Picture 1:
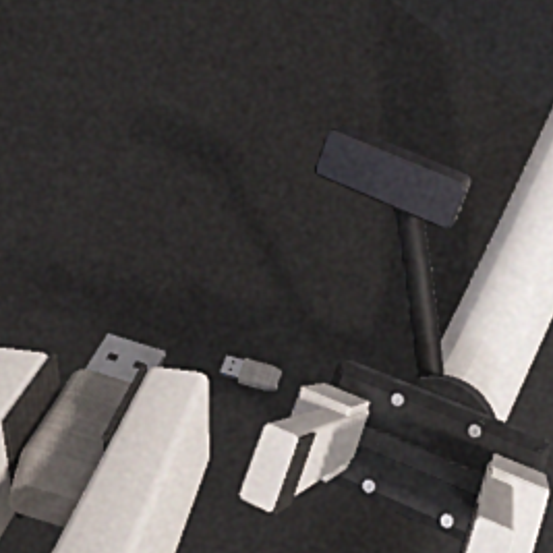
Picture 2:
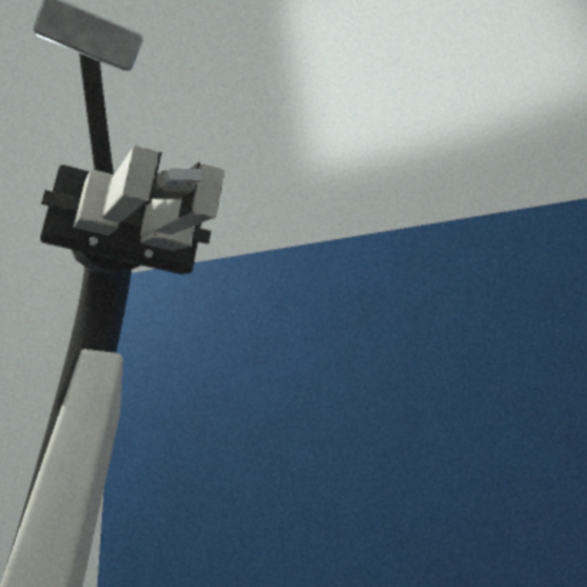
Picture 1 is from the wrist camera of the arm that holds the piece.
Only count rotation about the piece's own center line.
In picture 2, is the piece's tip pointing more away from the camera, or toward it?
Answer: toward

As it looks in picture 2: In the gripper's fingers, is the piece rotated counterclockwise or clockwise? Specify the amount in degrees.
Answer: 13 degrees counterclockwise

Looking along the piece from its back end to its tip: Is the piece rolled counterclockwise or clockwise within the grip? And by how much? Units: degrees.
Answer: 13 degrees clockwise

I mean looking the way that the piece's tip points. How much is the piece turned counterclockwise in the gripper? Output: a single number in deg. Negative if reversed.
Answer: -13

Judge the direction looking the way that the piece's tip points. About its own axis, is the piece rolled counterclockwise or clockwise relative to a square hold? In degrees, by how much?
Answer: 13 degrees clockwise
